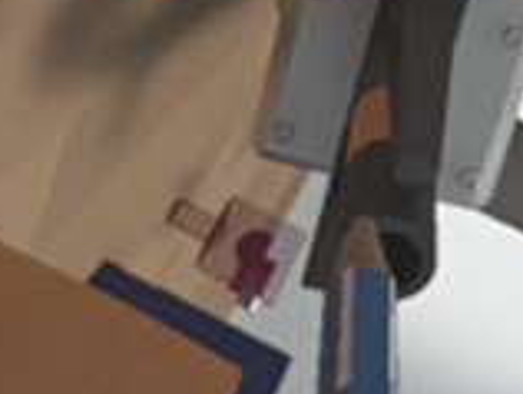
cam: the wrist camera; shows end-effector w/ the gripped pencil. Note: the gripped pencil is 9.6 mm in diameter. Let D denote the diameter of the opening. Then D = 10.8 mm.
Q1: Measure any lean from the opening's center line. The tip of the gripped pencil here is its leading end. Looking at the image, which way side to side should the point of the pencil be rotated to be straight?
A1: Right
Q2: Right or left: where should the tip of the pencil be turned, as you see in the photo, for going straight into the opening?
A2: right
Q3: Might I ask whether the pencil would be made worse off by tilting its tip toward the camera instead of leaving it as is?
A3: Yes
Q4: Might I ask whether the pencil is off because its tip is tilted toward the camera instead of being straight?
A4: Yes
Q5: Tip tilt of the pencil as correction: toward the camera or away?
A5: As correction, the tip should be tilted 4° away from the camera.
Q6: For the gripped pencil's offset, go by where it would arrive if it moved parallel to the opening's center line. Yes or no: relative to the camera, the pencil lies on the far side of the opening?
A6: No
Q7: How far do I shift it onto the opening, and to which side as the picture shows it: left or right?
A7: 3.9 mm to the right
